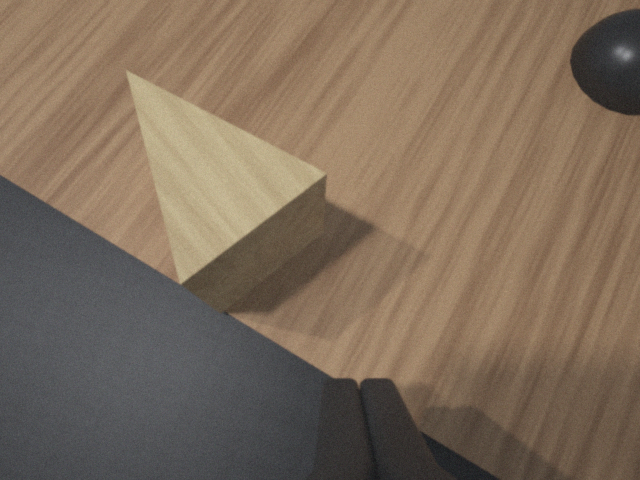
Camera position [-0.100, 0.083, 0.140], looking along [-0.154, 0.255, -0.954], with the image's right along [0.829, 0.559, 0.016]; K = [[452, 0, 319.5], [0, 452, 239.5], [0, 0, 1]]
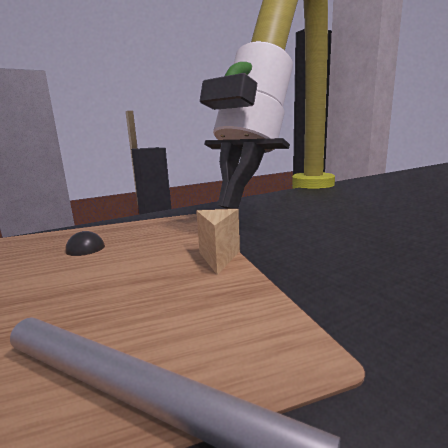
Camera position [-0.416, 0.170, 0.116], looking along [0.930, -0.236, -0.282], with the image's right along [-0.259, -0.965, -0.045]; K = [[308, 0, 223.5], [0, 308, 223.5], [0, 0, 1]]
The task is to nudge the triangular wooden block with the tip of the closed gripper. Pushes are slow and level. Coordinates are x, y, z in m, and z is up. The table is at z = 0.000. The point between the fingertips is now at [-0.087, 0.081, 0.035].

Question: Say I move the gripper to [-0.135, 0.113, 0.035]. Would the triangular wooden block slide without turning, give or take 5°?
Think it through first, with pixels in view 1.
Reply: The push goes from [358, 422] to [267, 196].
In view 1, it goes mostly up.
The center of mass is at [227, 205]. Projected to the push's height, it's at [218, 187].
The push's line passes right of the center of mass.
Pushing up, right of the center of mass, turns it counterclockwise.
Answer: No.

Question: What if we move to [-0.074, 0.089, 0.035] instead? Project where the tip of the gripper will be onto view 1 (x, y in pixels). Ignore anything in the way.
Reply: [429, 429]

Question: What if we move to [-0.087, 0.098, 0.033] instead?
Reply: [396, 356]

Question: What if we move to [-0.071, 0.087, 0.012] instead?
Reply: [413, 434]
